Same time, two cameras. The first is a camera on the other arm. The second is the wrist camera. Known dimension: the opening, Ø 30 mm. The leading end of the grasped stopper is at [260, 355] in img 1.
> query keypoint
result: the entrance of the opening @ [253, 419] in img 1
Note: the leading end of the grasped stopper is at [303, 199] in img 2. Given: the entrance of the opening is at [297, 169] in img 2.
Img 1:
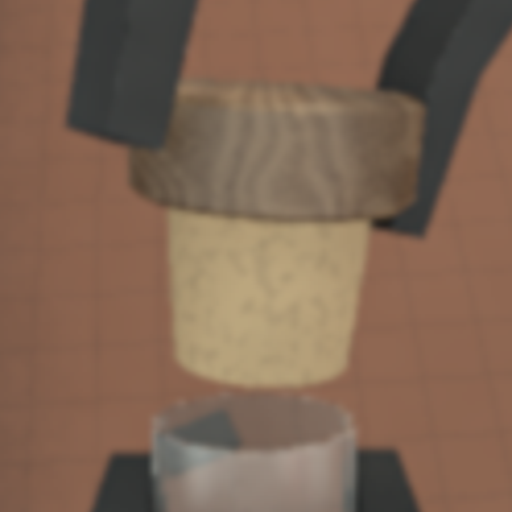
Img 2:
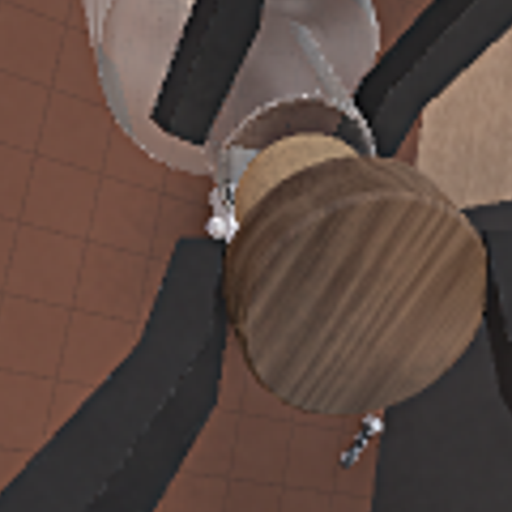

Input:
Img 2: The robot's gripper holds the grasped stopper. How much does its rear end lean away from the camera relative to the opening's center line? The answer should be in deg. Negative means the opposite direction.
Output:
-7
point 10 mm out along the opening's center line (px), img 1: [253, 358]
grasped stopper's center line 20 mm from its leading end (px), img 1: [268, 229]
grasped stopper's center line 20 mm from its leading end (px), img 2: [334, 251]
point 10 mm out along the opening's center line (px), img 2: [311, 196]
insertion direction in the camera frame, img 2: [-0.29, -0.56, 0.77]
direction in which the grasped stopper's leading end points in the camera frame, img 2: [-0.30, -0.46, 0.84]
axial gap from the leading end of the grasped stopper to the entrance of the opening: 10.2 mm
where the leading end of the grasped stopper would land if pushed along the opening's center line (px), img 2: [289, 171]
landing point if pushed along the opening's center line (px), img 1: [261, 417]

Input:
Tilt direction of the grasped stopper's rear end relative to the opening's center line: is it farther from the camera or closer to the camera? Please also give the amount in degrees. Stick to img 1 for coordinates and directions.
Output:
6 degrees closer

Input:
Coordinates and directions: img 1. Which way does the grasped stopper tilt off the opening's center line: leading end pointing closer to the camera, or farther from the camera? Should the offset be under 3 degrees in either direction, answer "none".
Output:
farther
